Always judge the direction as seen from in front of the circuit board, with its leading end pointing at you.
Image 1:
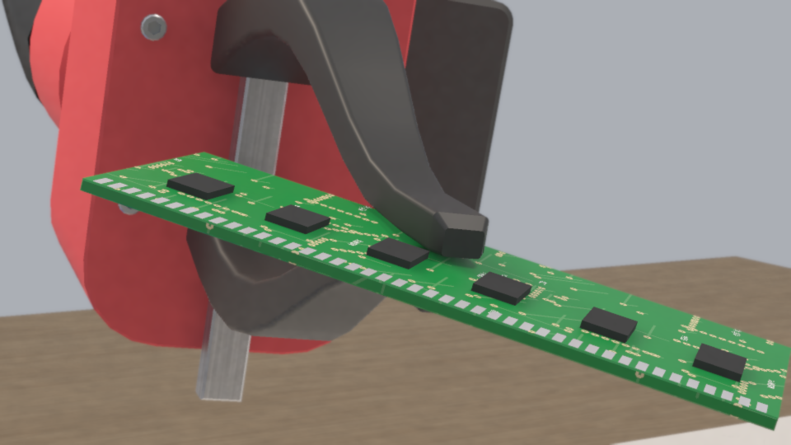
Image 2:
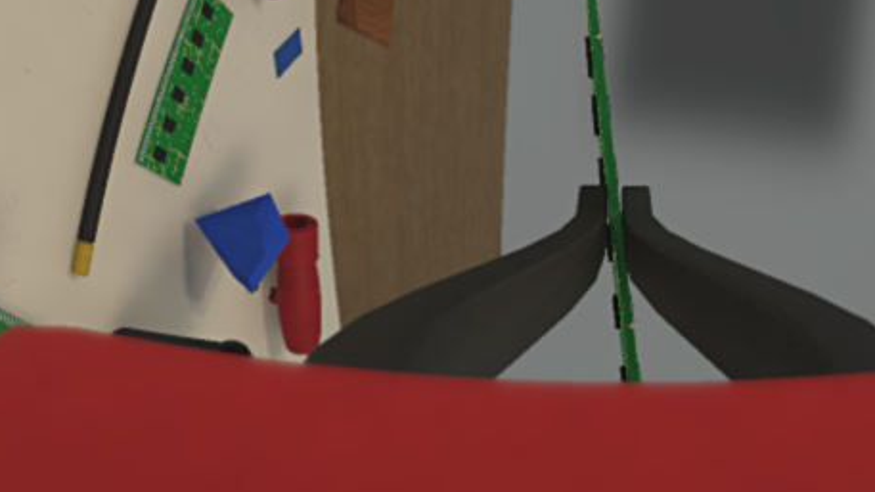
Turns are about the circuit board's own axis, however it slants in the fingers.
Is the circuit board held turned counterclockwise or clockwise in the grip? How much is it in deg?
7° clockwise
